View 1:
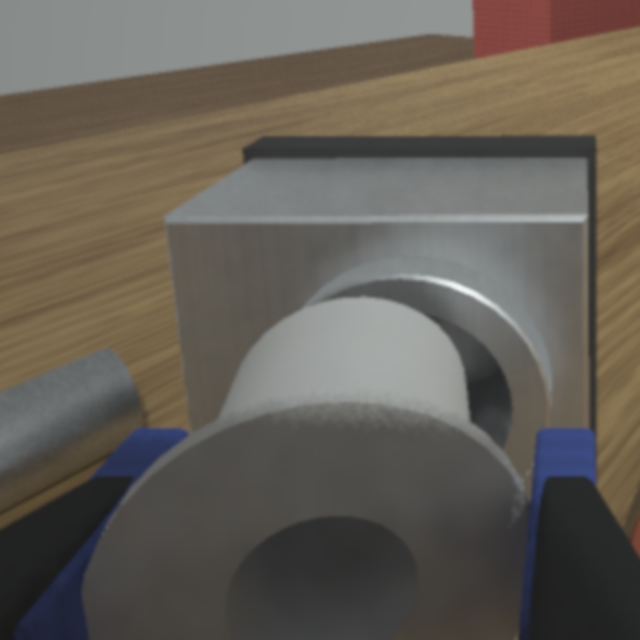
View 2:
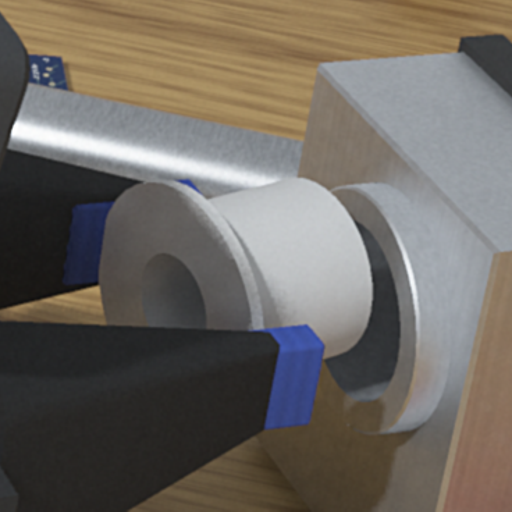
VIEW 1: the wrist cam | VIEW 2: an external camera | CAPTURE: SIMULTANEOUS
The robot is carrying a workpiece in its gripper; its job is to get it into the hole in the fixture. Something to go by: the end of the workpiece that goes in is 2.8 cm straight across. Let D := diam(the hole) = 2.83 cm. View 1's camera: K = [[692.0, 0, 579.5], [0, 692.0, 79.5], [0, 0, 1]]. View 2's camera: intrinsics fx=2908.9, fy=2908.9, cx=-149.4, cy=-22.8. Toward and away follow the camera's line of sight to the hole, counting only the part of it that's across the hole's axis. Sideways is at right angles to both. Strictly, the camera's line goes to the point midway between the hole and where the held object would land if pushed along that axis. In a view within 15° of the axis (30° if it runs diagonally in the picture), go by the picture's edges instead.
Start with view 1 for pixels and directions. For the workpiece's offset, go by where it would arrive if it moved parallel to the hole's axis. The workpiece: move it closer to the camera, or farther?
Farther
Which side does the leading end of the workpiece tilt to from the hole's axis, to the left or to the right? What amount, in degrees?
left, 12 deg
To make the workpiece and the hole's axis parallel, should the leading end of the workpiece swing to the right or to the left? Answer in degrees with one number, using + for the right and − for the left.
12
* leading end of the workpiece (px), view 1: (352, 401)
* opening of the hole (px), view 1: (407, 408)
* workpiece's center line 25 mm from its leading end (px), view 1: (327, 578)
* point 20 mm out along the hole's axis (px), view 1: (360, 531)
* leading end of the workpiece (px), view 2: (311, 266)
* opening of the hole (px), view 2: (354, 310)
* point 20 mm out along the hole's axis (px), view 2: (237, 322)
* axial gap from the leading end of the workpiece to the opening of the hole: 5.8 mm
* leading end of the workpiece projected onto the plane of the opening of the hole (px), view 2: (344, 263)
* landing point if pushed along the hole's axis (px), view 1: (366, 373)
